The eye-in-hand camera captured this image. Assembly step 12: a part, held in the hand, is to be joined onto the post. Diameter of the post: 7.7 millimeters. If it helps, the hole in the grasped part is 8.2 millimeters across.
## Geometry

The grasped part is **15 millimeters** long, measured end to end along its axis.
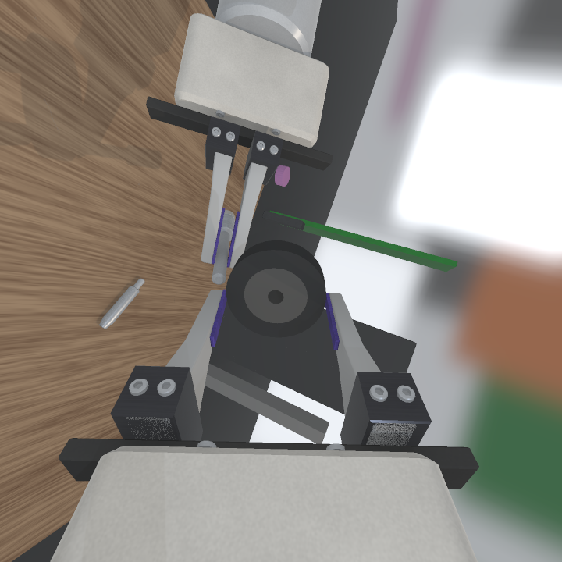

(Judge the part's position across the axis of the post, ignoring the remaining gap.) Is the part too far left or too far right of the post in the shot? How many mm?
Right, 33.0 mm
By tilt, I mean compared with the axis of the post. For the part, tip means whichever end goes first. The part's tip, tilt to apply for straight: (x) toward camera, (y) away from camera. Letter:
x
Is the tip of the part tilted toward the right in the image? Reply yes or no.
yes
